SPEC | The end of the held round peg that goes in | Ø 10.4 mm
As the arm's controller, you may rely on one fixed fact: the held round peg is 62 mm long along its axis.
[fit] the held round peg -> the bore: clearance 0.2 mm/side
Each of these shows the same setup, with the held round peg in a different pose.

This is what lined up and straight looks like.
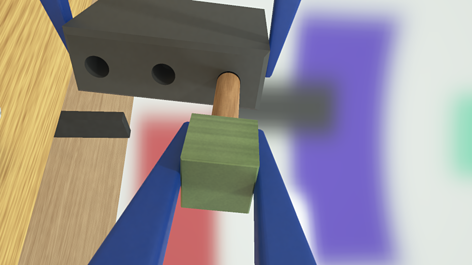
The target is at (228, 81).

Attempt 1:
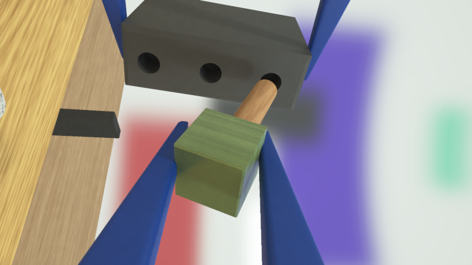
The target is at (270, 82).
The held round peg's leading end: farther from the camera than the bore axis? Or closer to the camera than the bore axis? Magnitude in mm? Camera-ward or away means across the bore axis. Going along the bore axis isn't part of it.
3.7 mm closer

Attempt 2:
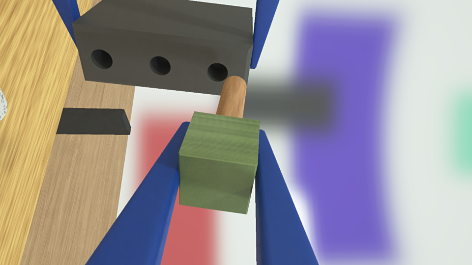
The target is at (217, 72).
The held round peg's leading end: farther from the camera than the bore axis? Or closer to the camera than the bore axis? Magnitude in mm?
5.3 mm closer

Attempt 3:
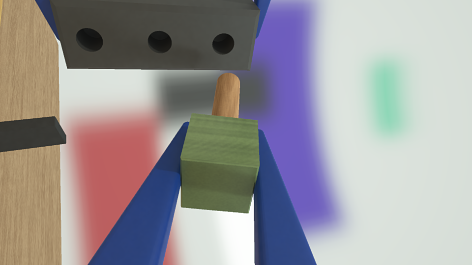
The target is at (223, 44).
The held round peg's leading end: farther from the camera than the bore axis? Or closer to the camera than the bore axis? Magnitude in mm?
8.7 mm farther
